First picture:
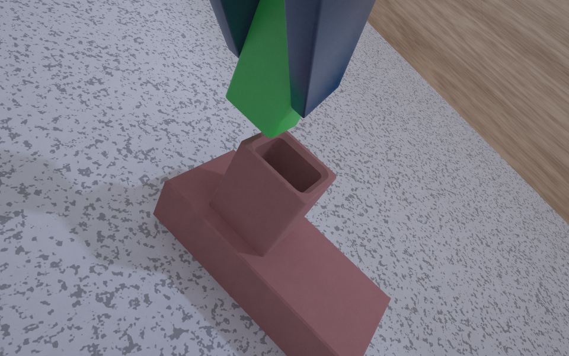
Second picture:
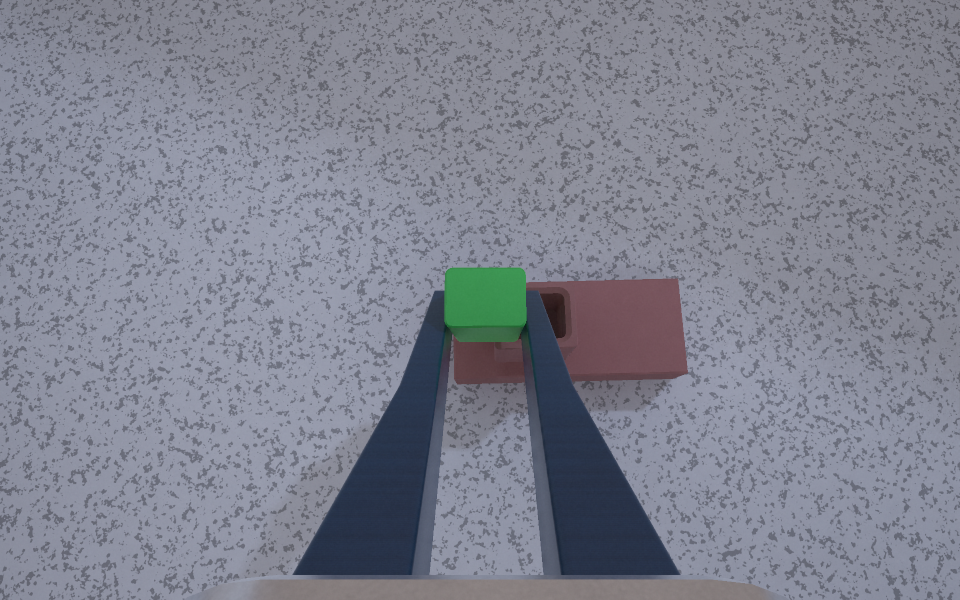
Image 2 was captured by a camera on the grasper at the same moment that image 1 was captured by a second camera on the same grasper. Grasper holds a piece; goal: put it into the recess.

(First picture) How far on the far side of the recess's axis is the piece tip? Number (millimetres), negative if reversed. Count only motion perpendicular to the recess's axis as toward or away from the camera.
+3.3
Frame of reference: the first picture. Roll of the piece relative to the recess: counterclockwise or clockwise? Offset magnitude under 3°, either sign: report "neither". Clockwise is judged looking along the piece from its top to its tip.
neither
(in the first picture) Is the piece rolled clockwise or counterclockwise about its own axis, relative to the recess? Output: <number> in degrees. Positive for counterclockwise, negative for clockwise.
-1.3
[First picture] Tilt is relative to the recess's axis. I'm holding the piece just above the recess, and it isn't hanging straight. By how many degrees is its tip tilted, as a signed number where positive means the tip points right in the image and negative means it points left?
1.8°
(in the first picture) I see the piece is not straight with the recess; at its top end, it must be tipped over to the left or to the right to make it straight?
It must be tipped to the right.
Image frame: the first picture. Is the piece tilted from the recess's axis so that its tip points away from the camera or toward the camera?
Away
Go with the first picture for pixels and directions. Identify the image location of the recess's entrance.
(291, 159)
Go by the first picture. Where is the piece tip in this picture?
(261, 111)
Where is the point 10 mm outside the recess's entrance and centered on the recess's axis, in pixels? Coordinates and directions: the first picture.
(304, 140)
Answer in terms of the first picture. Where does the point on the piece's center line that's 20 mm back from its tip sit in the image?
(283, 64)
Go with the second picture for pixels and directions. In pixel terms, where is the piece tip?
(487, 318)
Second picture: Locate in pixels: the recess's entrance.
(535, 314)
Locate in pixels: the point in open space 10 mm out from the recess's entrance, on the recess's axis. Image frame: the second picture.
(536, 309)
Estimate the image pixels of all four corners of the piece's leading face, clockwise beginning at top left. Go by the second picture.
(457, 297), (516, 297), (517, 340), (457, 340)
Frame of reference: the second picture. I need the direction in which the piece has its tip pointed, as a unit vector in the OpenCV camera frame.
[0.01, 0.15, 0.99]
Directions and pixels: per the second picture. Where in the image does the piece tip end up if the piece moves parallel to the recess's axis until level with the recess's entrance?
(487, 323)
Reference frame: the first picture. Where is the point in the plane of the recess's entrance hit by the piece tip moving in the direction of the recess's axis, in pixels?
(251, 129)
